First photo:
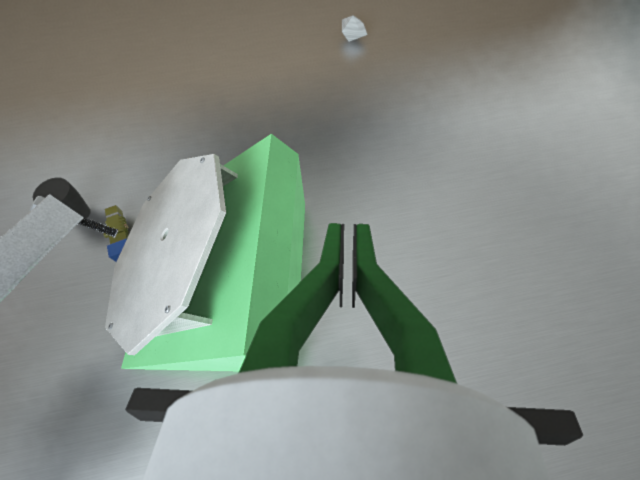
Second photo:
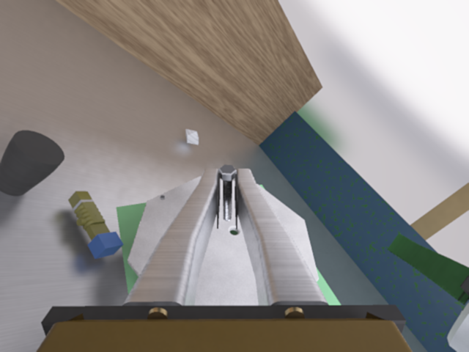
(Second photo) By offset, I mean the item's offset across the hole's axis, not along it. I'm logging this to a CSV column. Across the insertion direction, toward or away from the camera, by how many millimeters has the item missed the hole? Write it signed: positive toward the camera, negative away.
10.9
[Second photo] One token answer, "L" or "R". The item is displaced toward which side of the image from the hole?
L
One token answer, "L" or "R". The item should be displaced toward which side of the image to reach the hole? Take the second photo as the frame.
R
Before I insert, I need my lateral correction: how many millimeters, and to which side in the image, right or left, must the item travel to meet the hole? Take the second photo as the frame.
7.0 mm, right
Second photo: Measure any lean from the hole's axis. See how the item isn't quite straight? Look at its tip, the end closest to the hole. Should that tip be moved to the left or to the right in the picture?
Left
